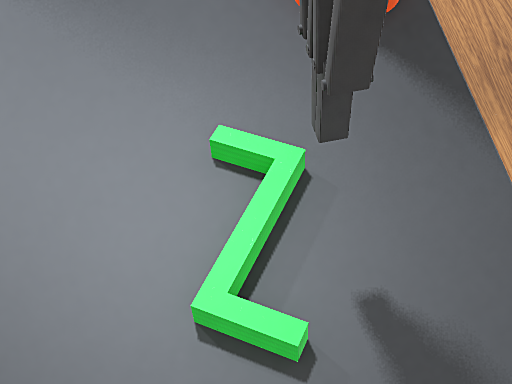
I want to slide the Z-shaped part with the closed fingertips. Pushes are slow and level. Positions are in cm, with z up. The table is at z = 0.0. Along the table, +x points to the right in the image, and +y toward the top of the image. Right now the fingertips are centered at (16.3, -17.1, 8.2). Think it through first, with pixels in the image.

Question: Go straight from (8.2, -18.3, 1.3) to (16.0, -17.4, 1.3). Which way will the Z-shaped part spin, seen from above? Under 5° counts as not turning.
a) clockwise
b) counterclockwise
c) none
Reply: Center of mass: (253, 229)
Path: (184, 236) to (319, 221)
Looking along the push, its line passes 0.2 cm right of the center of mass.
The fingertip meets that side 30° from head-on, so it slides along it, and the force ends up right of the center of mass.
That turns it counterclockwise.
Answer: b
